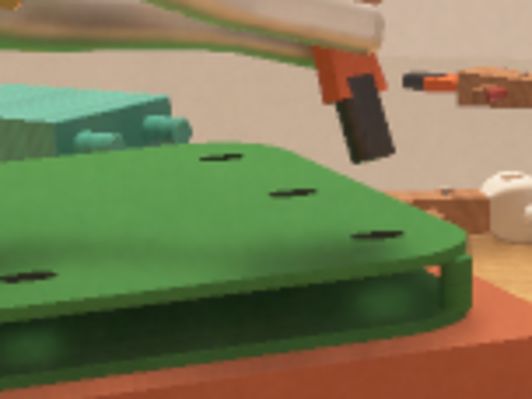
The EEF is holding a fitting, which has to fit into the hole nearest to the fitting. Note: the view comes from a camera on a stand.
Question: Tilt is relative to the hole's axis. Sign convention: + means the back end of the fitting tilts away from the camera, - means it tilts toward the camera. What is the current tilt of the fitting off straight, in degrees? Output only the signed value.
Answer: +13
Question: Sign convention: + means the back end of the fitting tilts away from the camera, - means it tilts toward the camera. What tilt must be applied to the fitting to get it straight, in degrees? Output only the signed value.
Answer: -13
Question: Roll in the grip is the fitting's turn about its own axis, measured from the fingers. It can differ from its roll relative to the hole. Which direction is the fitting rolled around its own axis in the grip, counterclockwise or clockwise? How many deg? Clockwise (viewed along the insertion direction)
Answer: Can't tell exactly from this view: probably between 4 degrees counterclockwise and 37 degrees counterclockwise. A closer look or another angle would help.
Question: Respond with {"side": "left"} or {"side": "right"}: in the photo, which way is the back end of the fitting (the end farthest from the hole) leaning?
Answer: {"side": "left"}
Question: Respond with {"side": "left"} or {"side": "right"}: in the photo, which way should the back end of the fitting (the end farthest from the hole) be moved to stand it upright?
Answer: {"side": "right"}
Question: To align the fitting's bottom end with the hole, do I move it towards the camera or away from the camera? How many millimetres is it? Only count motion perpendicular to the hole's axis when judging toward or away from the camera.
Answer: Unclear from this view: somewhere between 2 mm towards and 9 mm away. A closer look or another angle would help.
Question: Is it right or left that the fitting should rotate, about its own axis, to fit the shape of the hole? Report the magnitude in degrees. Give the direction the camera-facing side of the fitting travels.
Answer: Hard to tell from this view: probably between 53 degrees left and 20 degrees left. I'd look again from closer, or from another side.
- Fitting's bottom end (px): (374, 159)
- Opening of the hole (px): (377, 235)
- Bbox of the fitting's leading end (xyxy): [352, 153, 396, 165]
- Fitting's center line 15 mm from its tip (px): (346, 64)
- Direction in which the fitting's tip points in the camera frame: [0.28, 0.96, -0.02]
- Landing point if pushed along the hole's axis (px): (377, 239)
